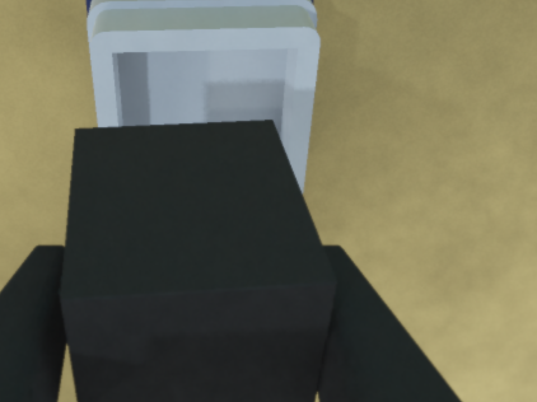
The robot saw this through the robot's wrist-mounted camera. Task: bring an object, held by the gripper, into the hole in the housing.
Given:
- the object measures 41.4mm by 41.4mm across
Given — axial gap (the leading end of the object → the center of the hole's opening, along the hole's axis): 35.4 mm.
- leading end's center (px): (175, 204)
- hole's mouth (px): (204, 132)
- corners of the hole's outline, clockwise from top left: (111, 52), (298, 48), (283, 200), (125, 204)
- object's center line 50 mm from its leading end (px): (198, 374)
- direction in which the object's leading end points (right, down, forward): [-0.09, -0.61, 0.78]
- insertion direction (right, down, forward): [-0.03, -0.62, 0.78]
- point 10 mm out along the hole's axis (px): (206, 151)
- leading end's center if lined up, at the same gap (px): (212, 209)
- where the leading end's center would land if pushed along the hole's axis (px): (174, 127)
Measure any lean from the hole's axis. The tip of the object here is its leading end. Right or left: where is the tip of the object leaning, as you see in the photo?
left
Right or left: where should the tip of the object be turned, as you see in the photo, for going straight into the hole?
right
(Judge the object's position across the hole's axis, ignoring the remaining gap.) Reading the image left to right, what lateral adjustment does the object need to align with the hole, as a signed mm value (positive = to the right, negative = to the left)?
+8.2 mm
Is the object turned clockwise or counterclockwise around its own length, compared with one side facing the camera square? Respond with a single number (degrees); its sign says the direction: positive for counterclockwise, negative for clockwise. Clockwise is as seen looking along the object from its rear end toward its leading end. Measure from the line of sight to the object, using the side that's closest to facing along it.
-6
